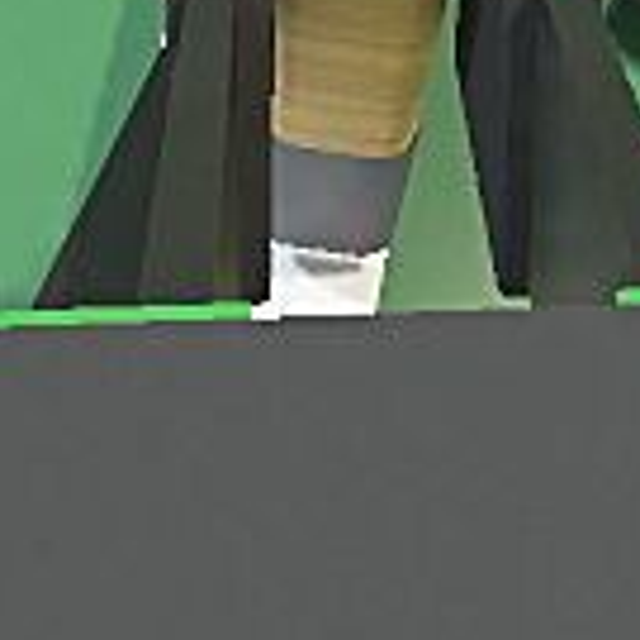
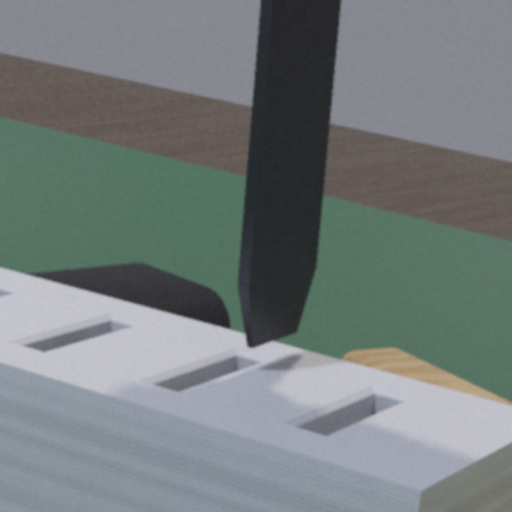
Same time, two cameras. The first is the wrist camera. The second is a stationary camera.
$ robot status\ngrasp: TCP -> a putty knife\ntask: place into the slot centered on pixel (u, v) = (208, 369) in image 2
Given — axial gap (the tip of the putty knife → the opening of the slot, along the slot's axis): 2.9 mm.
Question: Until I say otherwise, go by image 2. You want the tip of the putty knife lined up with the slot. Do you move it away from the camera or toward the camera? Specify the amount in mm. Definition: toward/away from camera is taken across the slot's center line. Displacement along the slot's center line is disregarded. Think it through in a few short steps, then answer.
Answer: Image 2: tip at (272, 339), slot at (208, 369)
Image 1: tip at (321, 248), slot at (260, 216)
Let g be the gap along the axis, d the offset away from image 2's camera, and s the offset to the right in image 2
s ≈ 7.4 mm
In image 2 it looks 4.4 mm out along the axis: 0.96 g + 0.29 d - 0.01 s = 4.4
In image 1 it looks 7.9 mm across the axis (right is positive): 0.95 d + 0.3 s = 7.9
Solving: g = 2.9 mm, d = 6.0 mm
Answer: 6.0 mm toward
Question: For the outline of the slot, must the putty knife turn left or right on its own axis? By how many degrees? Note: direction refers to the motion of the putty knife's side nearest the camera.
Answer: 2° left
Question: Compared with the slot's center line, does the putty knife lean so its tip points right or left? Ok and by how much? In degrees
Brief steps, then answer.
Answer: Tip at (272, 339)
30 mm back along its center line: (293, 95)
If it were straight, that would be at (300, 97)
The difference has a component of 6.8 px left
At about 8.44 px/mm, that's 6.8 / 8.44 = 0.8 mm
Its top leans asin(0.8 / 30) = 2° that way, so its tip points right
Answer: 2° right
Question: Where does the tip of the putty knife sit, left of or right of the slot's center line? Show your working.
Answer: Tip at (272, 339), slot at (208, 369)
Gap along the axis ≈ 2.9 mm
Pushed straight in, it lands at (269, 362)
Its miss has a component of 60.4 px right
Scale that way ≈ 8.2 px/mm
Offset = 60.4 / 8.2 = 7.4 mm
Answer: right
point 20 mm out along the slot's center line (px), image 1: (260, 179)
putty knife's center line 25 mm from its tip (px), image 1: (329, 197)
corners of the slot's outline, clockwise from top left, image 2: (147, 380), (237, 350), (265, 358), (176, 389)
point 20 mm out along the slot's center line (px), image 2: (225, 206)
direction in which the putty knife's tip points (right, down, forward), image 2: [-0.07, 0.96, 0.26]
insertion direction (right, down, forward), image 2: [-0.10, 0.96, 0.28]
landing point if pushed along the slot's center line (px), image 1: (321, 253)
